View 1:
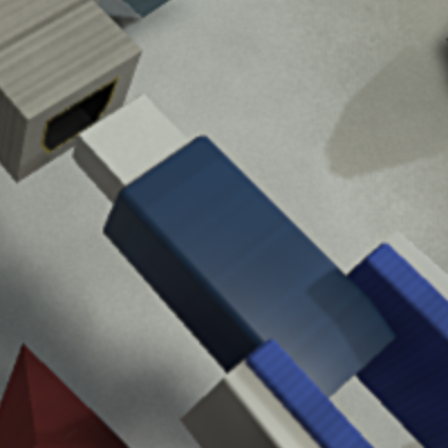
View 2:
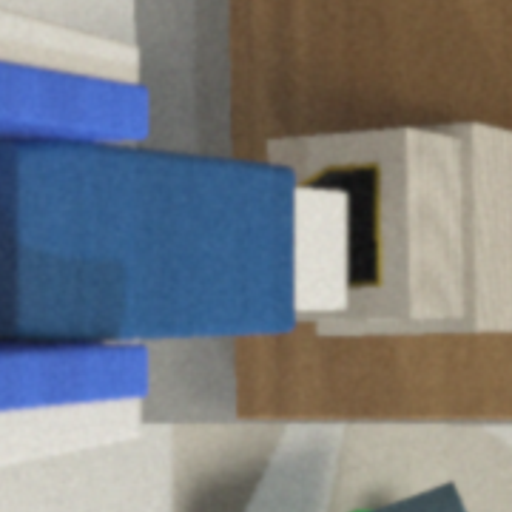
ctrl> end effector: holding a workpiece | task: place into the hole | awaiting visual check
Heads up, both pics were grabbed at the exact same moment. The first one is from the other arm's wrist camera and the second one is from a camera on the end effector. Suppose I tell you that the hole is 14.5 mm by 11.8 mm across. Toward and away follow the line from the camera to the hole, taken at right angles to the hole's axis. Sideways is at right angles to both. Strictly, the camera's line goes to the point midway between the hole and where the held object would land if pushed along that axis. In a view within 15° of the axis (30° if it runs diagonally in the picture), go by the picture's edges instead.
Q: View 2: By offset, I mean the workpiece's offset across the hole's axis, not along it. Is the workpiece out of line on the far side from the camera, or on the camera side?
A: On the far side from the camera, 1.7 mm.
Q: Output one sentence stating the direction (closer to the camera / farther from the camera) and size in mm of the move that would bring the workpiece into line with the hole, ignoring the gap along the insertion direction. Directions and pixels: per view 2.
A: Move it 1.7 mm closer to the camera.
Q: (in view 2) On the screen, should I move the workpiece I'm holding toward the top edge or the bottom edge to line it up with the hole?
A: top
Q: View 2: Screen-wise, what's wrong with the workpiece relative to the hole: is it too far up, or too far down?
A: It's too far down on the screen.
